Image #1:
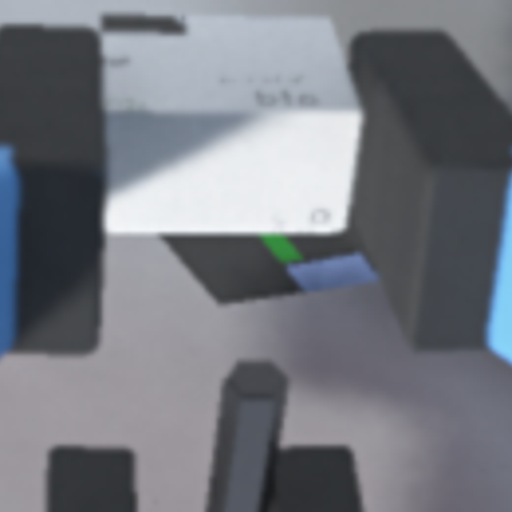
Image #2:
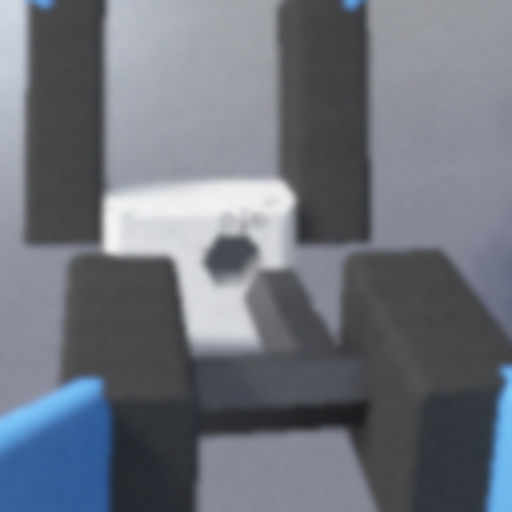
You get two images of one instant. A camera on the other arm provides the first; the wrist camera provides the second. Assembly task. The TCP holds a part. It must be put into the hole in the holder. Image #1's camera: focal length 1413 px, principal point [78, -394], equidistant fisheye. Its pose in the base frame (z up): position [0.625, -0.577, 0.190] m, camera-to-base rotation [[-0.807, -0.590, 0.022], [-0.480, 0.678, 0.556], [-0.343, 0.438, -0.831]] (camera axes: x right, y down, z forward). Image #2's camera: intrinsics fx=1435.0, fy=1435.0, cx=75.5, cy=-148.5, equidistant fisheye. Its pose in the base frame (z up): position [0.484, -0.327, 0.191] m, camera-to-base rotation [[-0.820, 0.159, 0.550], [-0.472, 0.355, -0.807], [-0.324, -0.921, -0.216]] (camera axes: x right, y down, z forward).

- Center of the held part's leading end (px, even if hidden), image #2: [275, 295]

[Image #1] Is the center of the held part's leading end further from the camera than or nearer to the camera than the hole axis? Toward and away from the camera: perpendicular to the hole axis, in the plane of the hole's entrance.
Nearer
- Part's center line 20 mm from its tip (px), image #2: [298, 342]

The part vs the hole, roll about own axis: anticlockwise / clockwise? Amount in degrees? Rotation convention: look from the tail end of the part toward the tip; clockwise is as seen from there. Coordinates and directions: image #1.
2° anticlockwise
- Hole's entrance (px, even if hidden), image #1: [253, 198]
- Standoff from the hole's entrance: 24.8 mm
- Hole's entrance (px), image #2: [232, 261]
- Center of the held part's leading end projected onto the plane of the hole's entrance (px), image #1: [279, 207]
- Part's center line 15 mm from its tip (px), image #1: [244, 463]
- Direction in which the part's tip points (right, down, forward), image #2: [0.02, 0.06, 1.00]

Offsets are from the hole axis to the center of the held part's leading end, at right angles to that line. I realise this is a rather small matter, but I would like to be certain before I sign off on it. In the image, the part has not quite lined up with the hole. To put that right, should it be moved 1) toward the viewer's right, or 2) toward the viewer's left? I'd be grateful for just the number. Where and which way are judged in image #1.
2

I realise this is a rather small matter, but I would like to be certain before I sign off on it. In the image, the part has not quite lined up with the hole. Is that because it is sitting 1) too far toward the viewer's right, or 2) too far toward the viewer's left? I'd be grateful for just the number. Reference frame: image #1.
1
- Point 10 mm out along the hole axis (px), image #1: [245, 271]
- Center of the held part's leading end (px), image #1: [256, 376]
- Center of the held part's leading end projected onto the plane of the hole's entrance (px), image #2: [252, 249]
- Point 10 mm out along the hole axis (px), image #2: [239, 278]

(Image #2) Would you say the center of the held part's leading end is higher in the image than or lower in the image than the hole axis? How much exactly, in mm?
1.5 mm higher
